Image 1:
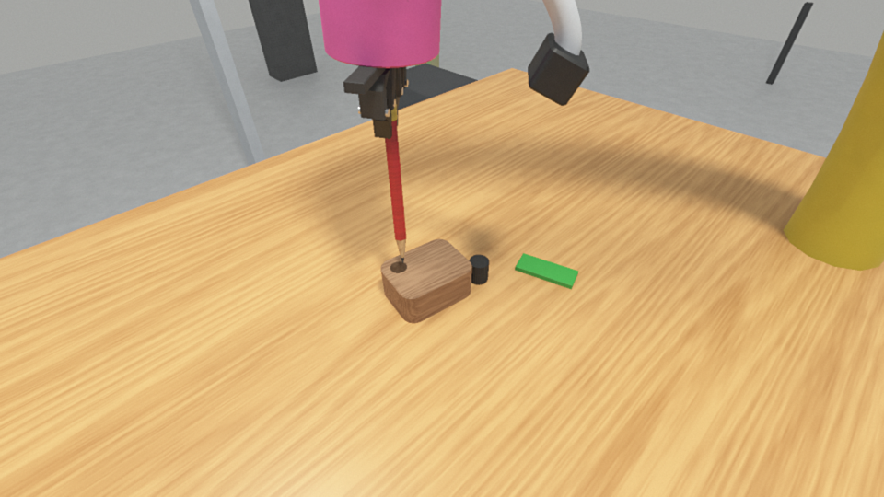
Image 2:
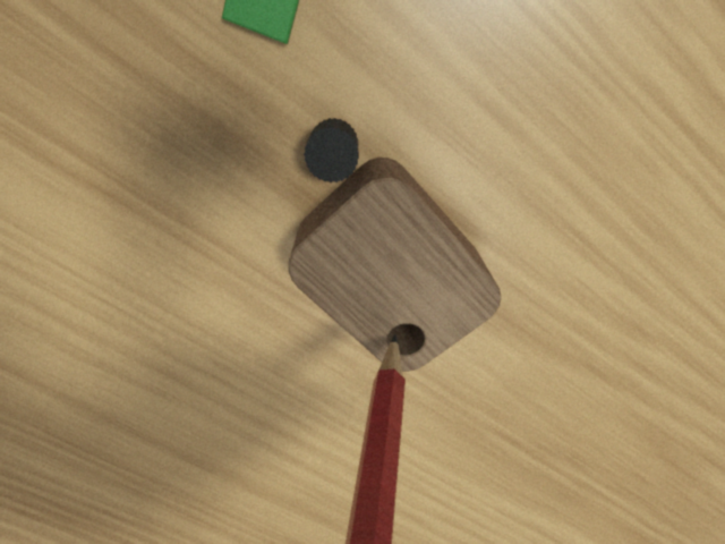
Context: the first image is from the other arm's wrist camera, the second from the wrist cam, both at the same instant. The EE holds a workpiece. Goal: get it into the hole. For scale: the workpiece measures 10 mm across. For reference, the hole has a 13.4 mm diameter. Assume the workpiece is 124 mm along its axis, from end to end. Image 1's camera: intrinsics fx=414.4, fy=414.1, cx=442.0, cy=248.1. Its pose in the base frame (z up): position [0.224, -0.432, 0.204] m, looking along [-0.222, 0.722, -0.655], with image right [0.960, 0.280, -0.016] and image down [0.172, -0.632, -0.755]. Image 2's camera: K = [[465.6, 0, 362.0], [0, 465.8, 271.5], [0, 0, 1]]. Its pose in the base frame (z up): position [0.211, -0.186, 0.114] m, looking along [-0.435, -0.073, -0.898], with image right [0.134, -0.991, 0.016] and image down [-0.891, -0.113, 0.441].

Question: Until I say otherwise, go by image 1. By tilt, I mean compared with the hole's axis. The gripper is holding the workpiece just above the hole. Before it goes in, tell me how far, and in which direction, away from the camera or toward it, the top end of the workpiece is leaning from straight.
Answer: 9 degrees, away from the camera
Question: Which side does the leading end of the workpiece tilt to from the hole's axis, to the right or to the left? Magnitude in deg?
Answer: Left, 1°
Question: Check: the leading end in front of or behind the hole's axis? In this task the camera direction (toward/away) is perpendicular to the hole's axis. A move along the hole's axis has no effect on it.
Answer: Behind
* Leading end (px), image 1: [403, 262]
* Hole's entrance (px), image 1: [398, 266]
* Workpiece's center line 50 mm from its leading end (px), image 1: [397, 205]
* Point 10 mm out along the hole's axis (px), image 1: [397, 257]
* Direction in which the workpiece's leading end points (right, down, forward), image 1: [0.03, 0.85, 0.53]
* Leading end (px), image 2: [395, 335]
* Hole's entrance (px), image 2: [406, 340]
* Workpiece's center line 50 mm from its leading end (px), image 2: [379, 453]
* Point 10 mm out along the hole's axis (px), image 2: [409, 357]
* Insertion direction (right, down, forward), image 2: [-0.02, -0.44, 0.90]
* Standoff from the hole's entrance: 1.2 mm
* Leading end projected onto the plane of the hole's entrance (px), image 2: [394, 333]
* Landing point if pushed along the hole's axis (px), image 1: [403, 263]
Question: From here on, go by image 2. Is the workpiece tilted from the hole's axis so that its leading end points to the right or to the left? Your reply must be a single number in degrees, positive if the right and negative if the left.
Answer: 9
